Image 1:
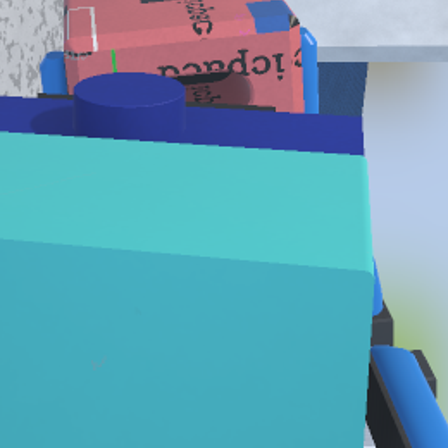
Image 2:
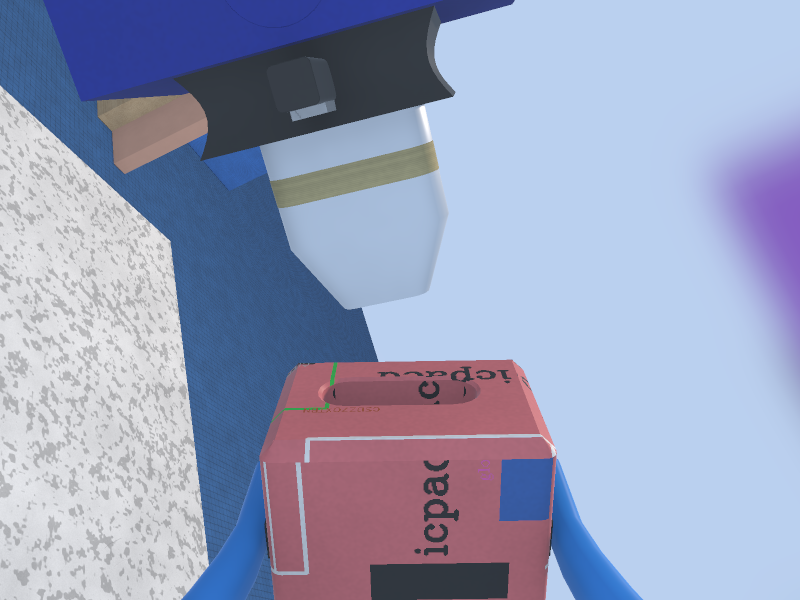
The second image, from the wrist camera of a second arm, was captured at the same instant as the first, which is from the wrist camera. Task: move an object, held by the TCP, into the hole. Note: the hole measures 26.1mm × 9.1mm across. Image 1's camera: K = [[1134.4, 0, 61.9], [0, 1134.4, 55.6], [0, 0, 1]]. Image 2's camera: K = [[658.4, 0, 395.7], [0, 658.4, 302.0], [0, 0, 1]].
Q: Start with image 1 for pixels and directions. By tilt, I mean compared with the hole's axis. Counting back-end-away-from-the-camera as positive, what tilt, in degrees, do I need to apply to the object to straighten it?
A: 4.6 degrees
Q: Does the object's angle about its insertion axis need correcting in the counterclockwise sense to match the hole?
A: Yes.
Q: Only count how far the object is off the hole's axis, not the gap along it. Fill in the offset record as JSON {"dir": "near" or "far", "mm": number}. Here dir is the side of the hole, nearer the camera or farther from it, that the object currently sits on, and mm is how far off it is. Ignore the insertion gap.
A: {"dir": "near", "mm": 2.2}
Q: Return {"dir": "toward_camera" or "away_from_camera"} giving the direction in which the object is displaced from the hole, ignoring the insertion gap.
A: {"dir": "toward_camera"}
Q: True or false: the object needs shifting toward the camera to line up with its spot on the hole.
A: False
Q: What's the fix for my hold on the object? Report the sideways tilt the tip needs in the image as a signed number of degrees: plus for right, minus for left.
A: -12.2°
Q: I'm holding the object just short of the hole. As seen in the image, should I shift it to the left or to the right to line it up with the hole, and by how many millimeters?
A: To the right, 1.5 mm
